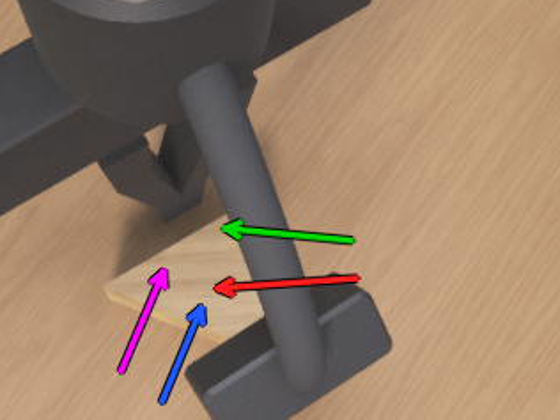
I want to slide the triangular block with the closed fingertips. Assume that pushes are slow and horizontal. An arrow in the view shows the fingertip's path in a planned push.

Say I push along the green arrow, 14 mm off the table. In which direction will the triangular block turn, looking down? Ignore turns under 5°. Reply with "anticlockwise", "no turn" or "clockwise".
anticlockwise
